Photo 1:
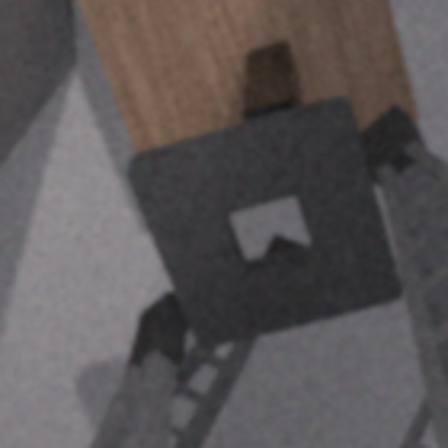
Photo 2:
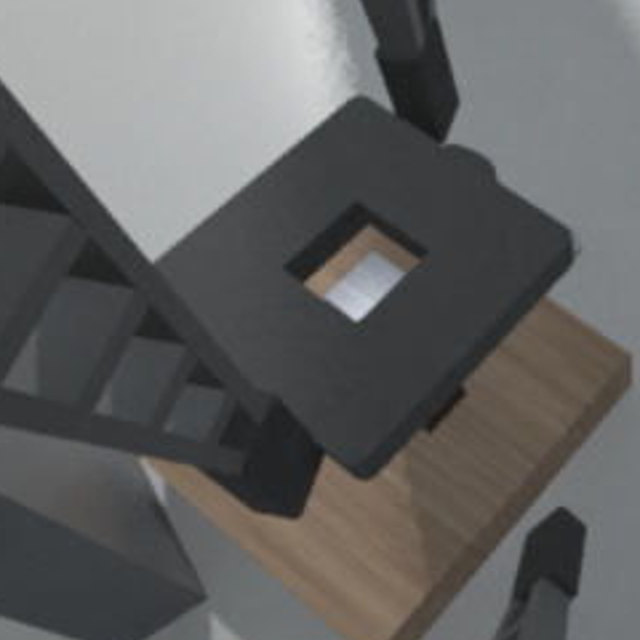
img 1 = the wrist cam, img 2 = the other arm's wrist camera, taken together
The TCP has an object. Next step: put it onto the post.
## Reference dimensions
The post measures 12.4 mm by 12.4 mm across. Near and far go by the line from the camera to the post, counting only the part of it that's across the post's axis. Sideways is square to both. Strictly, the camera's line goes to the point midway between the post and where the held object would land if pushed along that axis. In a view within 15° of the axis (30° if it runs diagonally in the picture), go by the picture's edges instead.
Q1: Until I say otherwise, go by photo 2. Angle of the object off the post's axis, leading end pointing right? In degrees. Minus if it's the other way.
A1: 0.0
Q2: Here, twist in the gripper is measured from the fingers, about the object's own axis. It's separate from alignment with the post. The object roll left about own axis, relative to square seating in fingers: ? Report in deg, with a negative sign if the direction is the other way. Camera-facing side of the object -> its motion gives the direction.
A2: 26.0
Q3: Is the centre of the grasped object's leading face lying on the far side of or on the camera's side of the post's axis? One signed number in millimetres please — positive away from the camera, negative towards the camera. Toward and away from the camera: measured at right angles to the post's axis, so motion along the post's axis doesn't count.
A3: -12.7
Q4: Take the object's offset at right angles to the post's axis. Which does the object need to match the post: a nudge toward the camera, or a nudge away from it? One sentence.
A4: It needs a nudge away from the camera.
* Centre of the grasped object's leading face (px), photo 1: [269, 222]
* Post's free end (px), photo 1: [275, 129]
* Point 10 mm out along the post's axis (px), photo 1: [275, 146]
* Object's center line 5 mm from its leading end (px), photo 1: [269, 233]
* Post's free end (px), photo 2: [372, 290]
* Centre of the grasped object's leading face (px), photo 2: [368, 282]
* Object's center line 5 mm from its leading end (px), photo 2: [359, 266]
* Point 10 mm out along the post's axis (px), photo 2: [357, 262]
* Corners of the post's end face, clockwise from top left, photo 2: [323, 296], [372, 250], [421, 285], [372, 333]
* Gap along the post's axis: 21.9 mm
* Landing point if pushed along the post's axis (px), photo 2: [400, 344]
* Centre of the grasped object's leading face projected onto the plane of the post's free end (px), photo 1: [269, 178]
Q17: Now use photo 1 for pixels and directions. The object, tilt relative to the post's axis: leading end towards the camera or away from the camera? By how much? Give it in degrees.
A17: 0.0°
